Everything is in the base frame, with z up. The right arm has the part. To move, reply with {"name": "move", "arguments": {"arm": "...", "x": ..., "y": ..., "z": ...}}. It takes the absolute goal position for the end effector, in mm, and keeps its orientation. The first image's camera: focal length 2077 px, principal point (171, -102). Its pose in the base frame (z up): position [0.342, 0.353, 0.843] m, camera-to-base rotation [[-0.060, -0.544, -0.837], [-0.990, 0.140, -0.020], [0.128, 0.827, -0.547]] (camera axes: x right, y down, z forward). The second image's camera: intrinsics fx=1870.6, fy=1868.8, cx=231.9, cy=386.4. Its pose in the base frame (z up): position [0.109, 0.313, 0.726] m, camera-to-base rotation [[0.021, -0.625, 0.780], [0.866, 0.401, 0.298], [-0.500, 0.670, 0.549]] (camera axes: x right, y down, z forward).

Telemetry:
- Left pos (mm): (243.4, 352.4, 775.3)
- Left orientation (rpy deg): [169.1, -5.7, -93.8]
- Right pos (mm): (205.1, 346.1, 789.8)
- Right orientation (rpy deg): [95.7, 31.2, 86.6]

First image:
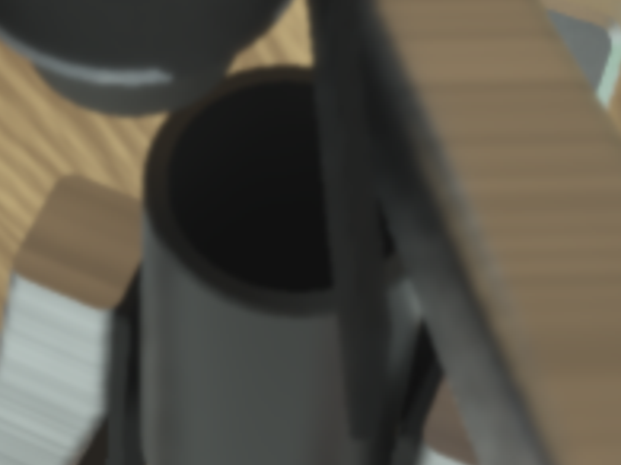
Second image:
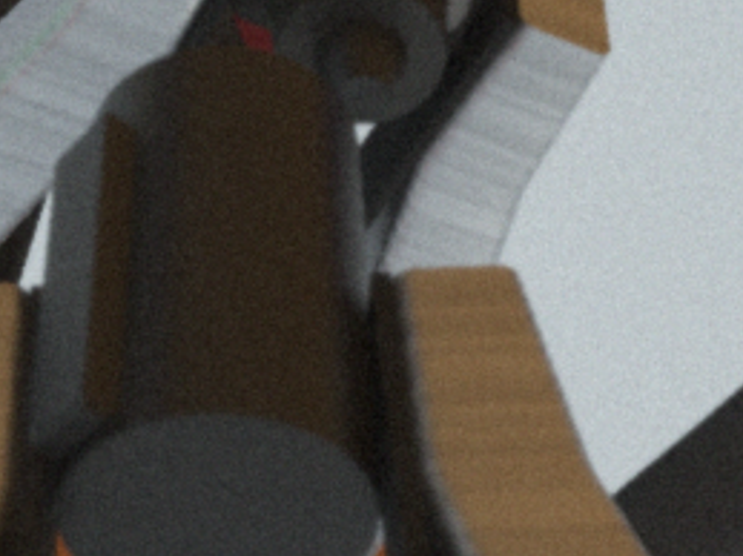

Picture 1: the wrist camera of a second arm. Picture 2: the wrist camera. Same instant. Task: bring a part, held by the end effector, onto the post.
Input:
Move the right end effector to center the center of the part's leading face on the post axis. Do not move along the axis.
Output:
{"name": "move", "arguments": {"arm": "right", "x": 205.4, "y": 355.6, "z": 785.9}}
